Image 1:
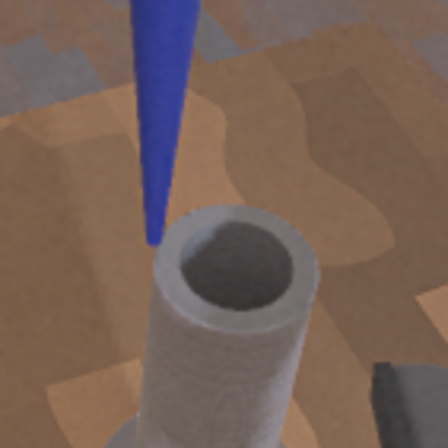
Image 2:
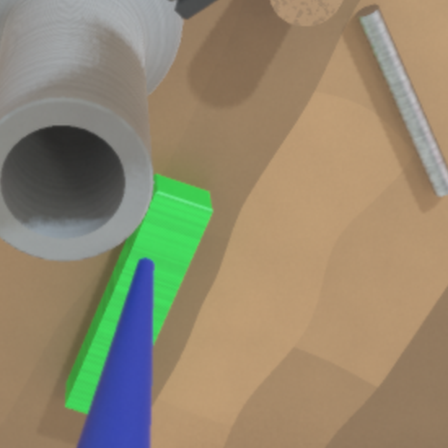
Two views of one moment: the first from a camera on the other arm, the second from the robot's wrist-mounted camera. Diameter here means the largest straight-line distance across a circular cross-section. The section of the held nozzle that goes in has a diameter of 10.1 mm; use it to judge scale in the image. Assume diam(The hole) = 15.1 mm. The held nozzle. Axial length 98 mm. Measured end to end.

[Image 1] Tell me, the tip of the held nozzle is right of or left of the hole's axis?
left

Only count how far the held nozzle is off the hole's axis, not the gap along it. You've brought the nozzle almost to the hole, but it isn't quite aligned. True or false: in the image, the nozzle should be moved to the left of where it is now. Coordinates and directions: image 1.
False

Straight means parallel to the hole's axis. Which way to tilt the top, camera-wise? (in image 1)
Toward the camera.

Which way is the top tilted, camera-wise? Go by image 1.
Away from the camera.

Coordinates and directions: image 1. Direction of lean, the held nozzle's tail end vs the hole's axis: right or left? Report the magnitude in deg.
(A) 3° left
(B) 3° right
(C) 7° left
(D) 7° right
A

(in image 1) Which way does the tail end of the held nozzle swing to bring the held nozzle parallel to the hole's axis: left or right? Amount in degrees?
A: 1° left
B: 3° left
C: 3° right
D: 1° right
C

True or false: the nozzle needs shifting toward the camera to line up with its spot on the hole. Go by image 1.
False

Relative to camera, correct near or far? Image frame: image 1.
Far
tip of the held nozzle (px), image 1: [153, 240]
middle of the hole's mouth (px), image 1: [236, 264]
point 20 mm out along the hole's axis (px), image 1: [254, 160]
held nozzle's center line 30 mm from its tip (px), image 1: [163, 33]
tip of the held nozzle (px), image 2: [145, 264]
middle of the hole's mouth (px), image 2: [62, 182]
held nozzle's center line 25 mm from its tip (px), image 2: [119, 415]
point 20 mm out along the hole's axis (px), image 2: [56, 264]
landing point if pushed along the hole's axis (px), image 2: [143, 231]
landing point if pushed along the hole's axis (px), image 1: [150, 281]
